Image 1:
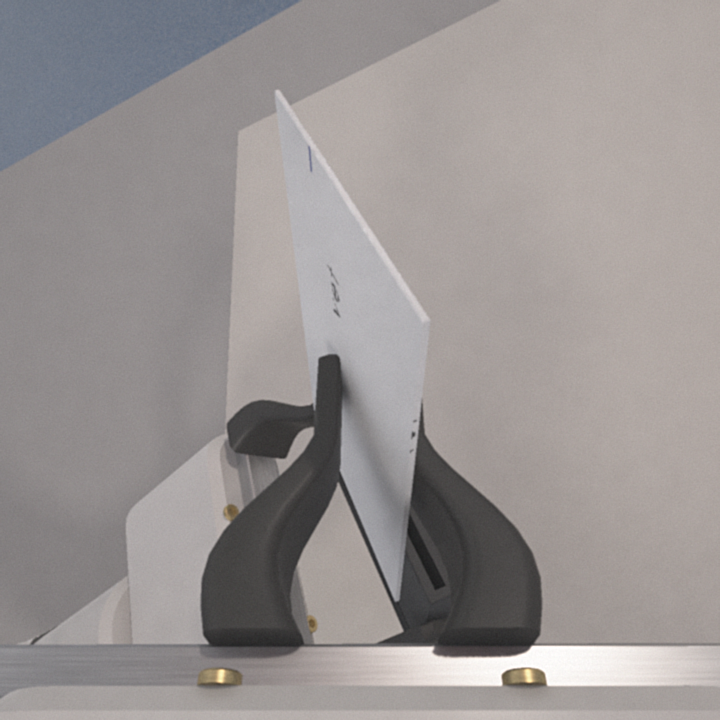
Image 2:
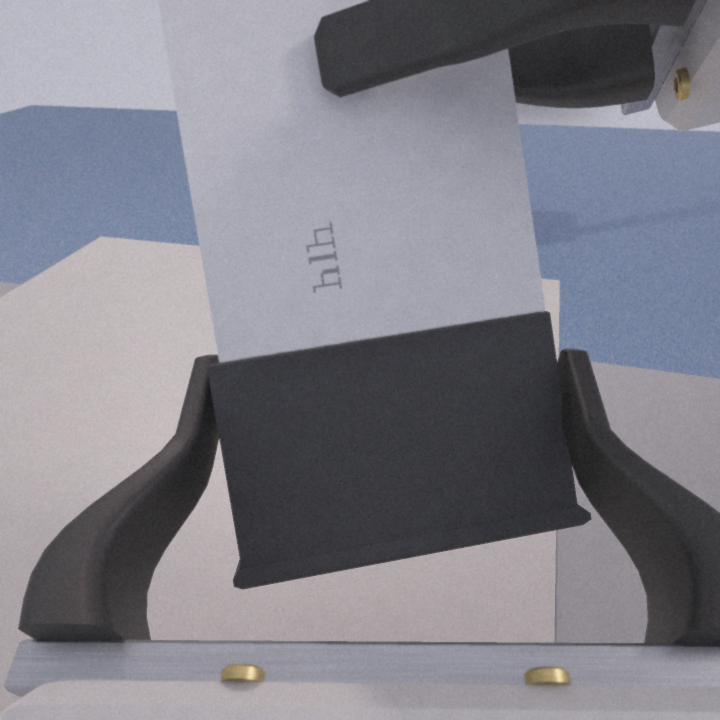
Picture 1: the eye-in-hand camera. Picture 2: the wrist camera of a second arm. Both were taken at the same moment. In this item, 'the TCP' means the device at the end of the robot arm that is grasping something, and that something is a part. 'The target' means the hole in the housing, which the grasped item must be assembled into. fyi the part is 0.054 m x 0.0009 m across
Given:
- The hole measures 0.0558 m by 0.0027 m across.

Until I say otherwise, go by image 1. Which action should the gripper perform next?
Shift the part 9 mm right and 3 mm away from the camera. Then guide it straight in.
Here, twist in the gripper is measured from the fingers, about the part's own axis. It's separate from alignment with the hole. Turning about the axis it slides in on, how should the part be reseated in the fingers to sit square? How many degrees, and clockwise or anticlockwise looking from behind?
22 degrees clockwise
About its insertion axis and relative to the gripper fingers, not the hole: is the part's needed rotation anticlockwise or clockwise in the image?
clockwise
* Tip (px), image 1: (351, 493)
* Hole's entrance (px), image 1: (387, 481)
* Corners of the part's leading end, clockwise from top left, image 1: (315, 413), (318, 412), (396, 594), (392, 595)
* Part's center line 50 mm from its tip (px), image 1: (344, 359)
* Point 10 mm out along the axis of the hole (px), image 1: (388, 460)
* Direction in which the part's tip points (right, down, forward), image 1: [0.01, 0.64, 0.77]
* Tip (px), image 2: (384, 336)
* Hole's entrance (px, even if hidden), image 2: (379, 337)
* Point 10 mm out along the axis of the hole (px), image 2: (370, 281)
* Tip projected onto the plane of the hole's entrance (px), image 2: (384, 337)
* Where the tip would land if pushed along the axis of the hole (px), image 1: (351, 494)
